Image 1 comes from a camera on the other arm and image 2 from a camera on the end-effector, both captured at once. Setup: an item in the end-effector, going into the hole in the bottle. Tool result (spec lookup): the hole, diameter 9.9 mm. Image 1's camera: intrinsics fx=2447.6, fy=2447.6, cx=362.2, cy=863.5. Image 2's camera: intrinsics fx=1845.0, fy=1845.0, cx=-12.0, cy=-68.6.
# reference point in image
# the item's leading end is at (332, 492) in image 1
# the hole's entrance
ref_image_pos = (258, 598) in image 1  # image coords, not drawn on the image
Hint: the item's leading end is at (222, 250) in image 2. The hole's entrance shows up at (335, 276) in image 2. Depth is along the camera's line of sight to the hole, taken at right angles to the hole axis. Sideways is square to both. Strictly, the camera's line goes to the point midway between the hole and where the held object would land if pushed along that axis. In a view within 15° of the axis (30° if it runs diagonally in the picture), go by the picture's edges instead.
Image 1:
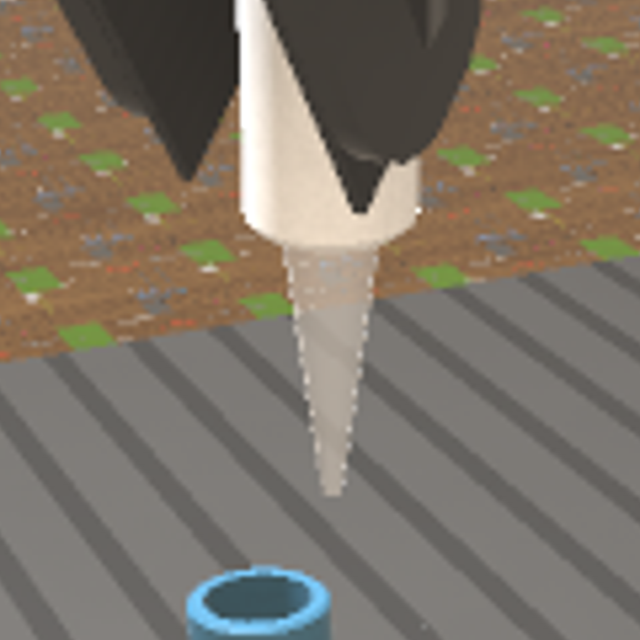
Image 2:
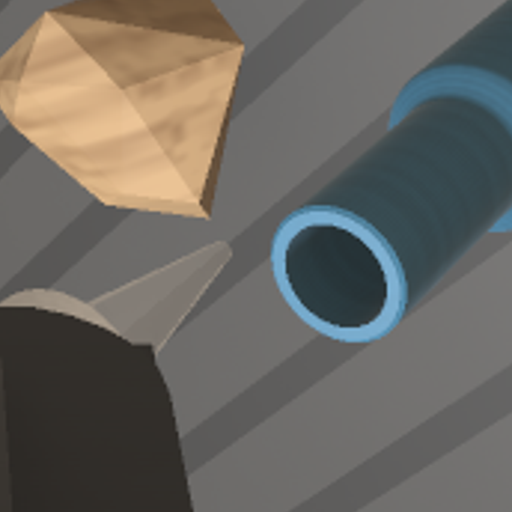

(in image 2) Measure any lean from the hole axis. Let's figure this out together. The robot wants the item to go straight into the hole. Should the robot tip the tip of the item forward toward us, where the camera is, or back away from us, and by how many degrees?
Forward toward us, 5 degrees.
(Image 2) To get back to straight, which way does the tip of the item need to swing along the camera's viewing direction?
Toward the camera
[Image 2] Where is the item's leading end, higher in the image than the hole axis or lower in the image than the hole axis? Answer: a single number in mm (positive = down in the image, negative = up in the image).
-7.9
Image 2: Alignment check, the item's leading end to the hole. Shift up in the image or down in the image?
down
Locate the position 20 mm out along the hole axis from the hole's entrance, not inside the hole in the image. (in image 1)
(244, 388)
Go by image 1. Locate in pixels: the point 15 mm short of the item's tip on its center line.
(331, 336)
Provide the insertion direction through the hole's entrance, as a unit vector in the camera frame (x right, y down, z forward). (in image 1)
[0.03, 0.85, 0.53]
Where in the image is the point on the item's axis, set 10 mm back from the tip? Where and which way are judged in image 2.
(166, 295)
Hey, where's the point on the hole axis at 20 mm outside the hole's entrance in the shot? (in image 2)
(219, 383)
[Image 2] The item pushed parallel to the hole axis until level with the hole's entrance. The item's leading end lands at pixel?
(270, 210)
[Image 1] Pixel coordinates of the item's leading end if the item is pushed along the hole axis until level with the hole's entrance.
(336, 578)
